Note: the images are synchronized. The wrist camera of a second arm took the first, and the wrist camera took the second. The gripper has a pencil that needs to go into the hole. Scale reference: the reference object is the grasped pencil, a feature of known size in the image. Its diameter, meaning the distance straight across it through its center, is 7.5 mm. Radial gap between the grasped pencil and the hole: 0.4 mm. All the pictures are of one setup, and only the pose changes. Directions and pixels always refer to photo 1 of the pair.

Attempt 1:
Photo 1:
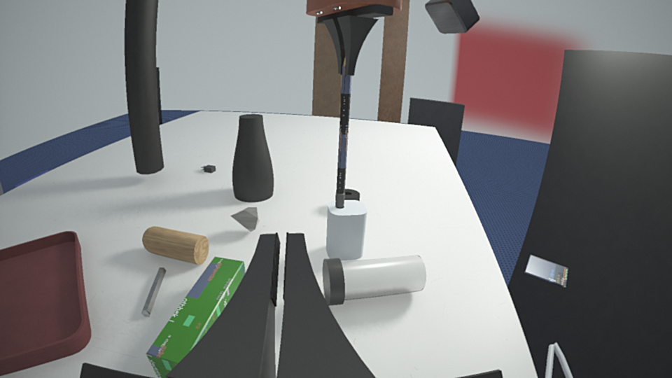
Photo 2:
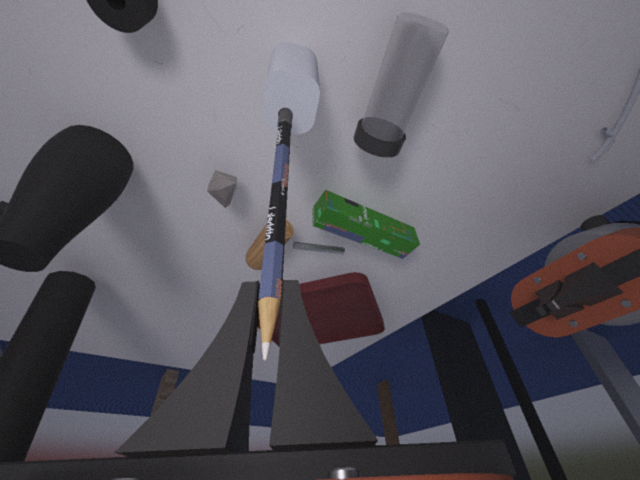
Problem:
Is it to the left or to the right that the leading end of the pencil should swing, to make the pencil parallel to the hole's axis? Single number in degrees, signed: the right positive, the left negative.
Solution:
0
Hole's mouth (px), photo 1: (339, 206)
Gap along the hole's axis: 0.2 mm

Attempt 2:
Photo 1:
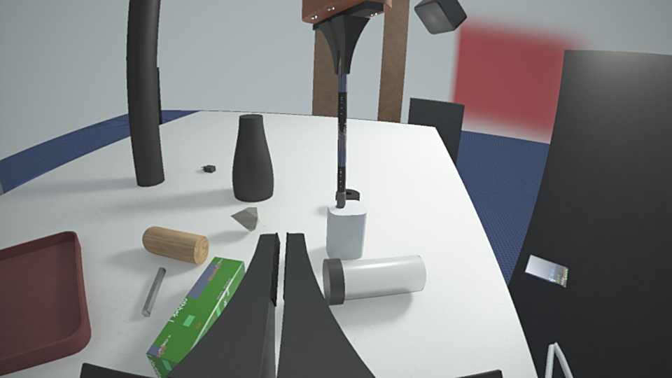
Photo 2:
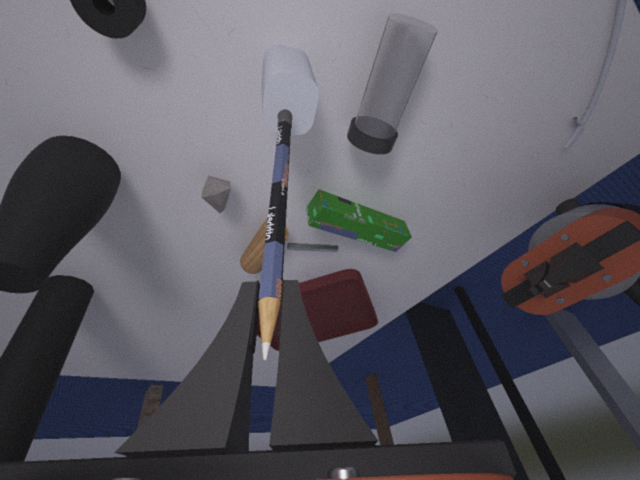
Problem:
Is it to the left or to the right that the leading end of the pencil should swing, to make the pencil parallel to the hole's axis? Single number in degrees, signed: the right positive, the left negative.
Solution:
-2
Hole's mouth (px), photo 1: (339, 206)
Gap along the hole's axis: 0.4 mm

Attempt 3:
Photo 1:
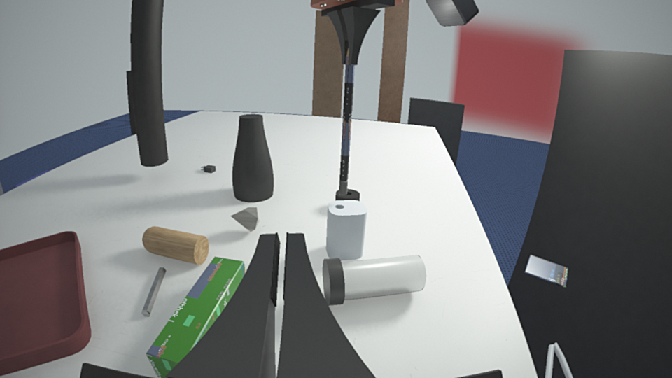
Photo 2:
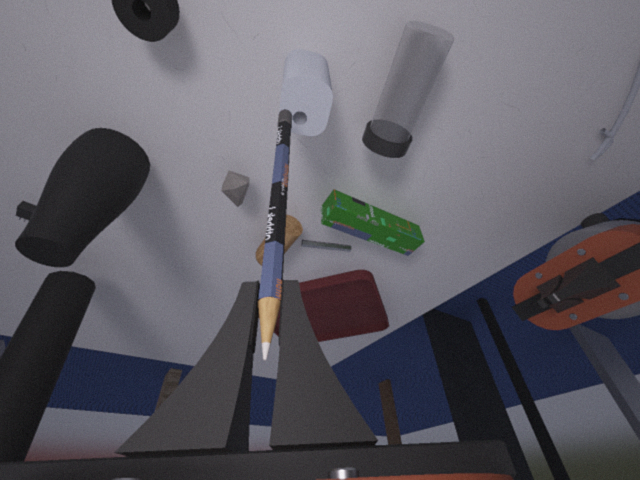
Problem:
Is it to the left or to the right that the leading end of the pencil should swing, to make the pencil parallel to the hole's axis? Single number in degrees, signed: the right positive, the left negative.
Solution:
0
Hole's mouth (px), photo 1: (339, 206)
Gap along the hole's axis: 7.9 mm

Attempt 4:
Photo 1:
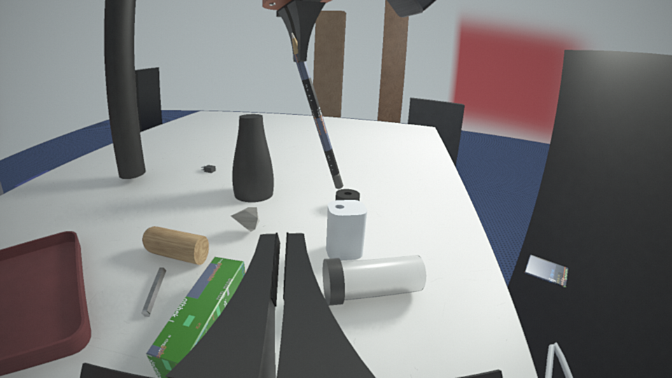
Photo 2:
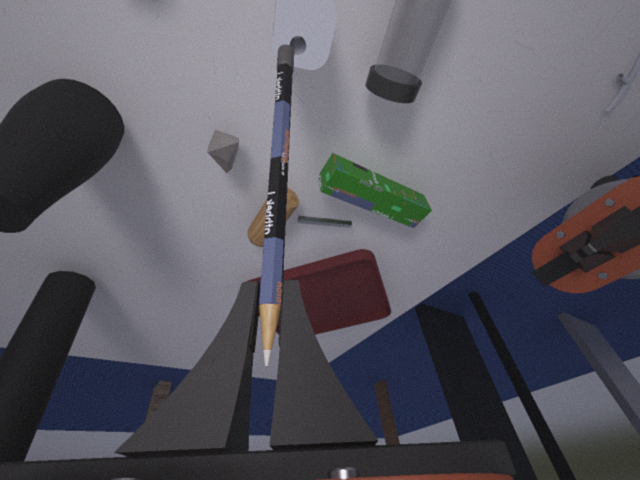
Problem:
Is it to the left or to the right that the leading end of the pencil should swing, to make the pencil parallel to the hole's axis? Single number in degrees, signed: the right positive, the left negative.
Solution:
-18
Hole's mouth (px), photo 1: (339, 206)
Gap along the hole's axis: 15.1 mm

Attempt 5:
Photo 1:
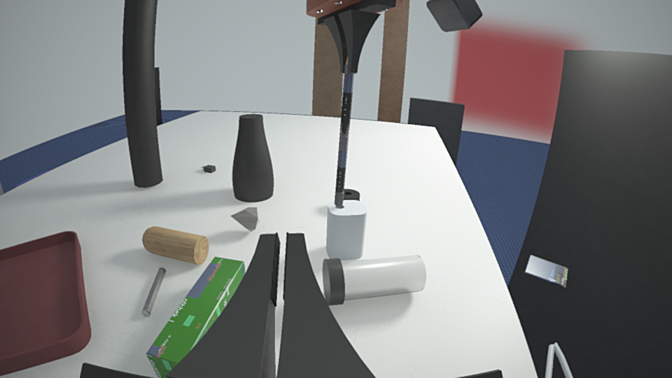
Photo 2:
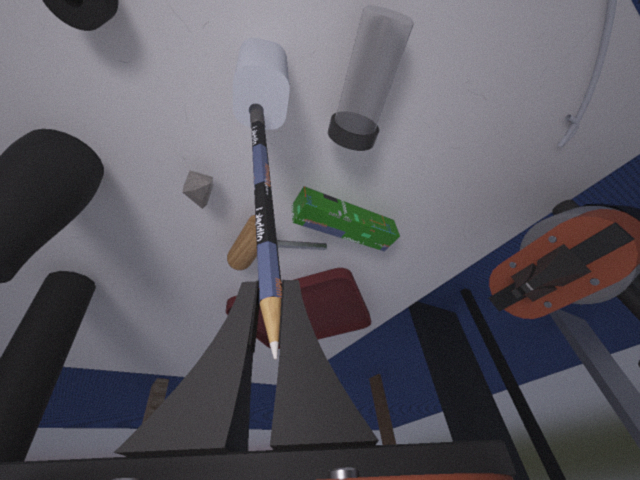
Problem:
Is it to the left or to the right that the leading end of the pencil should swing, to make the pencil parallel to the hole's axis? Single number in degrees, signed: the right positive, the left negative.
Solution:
1
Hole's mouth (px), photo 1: (339, 206)
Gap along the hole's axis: 2.1 mm

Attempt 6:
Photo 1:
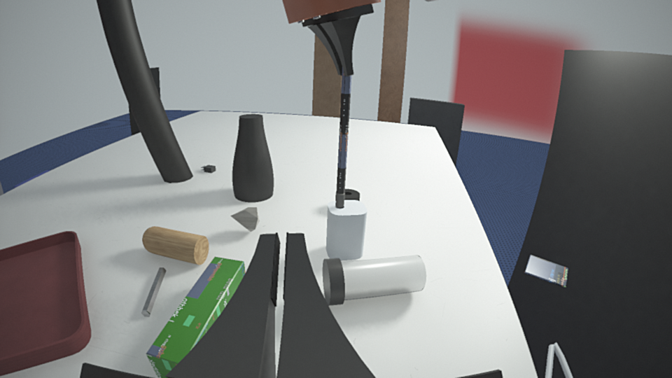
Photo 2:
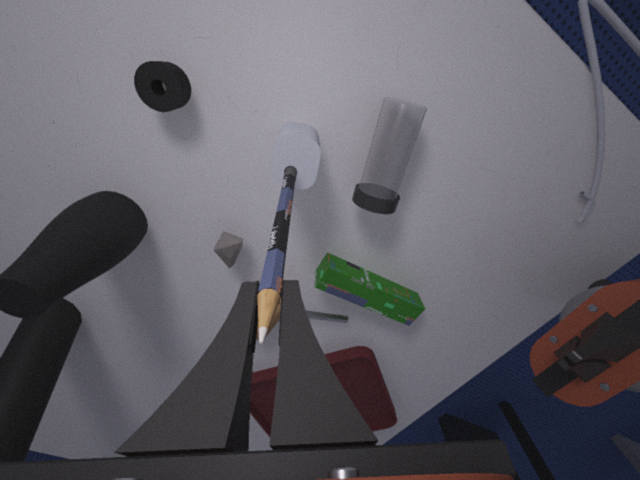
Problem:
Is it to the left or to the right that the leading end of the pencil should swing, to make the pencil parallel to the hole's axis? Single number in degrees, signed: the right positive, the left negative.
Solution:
0
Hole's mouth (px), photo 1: (339, 206)
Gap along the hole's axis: 0.2 mm
